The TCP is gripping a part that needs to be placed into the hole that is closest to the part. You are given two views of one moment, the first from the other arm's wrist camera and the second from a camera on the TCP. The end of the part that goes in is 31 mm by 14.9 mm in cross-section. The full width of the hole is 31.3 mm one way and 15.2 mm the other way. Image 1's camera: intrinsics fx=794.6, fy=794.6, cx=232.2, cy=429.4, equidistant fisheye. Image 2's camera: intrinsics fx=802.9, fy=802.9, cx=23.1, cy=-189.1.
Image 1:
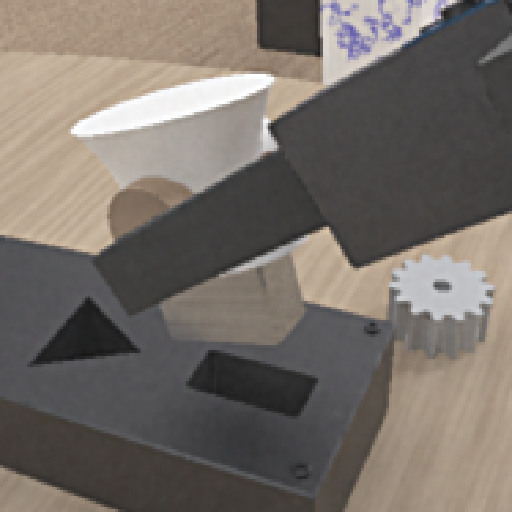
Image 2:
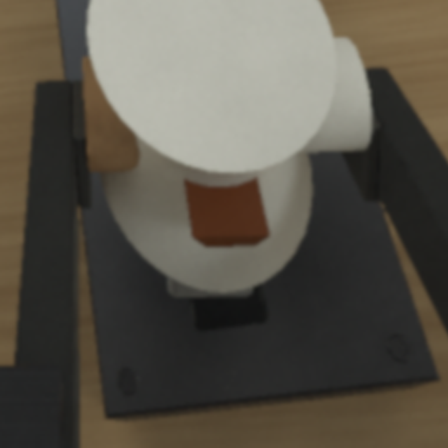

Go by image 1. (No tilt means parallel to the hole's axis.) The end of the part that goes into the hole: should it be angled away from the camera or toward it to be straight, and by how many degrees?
Away from the camera, 14.4°

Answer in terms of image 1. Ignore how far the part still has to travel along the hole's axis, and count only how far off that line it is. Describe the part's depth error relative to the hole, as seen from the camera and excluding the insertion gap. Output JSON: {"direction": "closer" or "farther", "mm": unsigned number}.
{"direction": "closer", "mm": 1.3}

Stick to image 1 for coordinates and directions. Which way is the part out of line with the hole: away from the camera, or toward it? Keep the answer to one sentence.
It is out of line toward the camera.

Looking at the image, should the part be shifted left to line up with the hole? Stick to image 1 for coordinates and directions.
No

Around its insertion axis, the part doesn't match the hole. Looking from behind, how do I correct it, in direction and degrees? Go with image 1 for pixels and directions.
Counter-clockwise by 3.8°

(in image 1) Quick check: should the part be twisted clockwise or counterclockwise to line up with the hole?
counterclockwise

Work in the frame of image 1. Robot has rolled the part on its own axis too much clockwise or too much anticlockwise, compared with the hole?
clockwise

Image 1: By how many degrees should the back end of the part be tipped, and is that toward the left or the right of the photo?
10.7°, toward the right.

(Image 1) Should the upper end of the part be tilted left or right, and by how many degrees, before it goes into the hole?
Right, 10.7 degrees
